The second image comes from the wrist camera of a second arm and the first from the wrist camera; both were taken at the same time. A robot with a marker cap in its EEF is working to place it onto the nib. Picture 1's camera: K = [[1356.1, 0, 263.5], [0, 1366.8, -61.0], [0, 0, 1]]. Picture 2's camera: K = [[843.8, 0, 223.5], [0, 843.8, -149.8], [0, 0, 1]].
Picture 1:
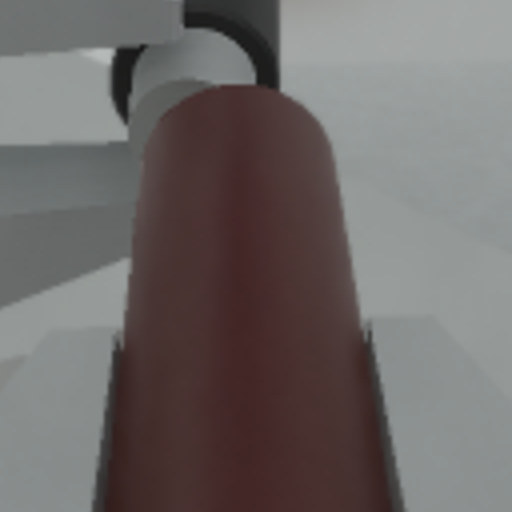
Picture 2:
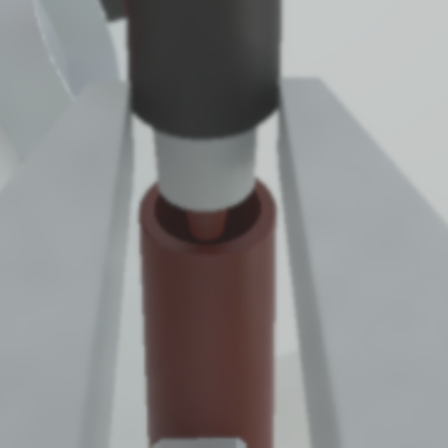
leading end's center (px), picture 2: [207, 206]

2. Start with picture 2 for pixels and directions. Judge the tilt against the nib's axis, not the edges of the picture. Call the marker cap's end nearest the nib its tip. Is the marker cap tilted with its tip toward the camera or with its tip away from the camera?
It's tilted 2° with its tip toward the camera.
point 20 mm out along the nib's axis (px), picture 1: [168, 301]

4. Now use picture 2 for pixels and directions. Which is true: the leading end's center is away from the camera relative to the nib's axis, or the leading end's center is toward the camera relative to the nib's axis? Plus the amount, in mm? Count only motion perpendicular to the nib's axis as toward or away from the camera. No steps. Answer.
away, 5 mm

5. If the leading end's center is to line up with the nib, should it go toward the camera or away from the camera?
toward
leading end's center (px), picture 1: [238, 171]
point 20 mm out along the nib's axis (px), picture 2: [208, 365]
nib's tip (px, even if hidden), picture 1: [184, 170]
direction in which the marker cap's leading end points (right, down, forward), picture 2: [-0.01, -0.96, -0.28]
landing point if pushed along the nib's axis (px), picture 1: [238, 168]
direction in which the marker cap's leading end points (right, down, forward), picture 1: [-0.03, -0.34, 0.94]
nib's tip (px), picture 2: [206, 229]
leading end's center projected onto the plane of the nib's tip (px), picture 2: [207, 202]

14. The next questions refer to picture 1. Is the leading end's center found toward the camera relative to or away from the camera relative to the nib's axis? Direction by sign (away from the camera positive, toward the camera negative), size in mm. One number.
-1

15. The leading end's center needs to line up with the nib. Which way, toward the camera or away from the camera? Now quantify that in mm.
away, 1 mm

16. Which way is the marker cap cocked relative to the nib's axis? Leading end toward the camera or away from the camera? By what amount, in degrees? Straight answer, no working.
0 deg
